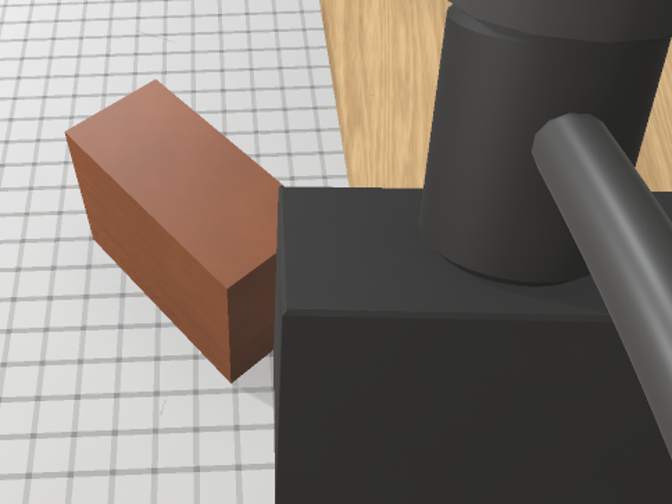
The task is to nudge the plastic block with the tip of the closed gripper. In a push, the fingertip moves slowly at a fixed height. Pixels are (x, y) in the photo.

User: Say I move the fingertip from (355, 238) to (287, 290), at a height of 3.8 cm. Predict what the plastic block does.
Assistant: It slides, and turns clockwise by about 15° (seen from above).
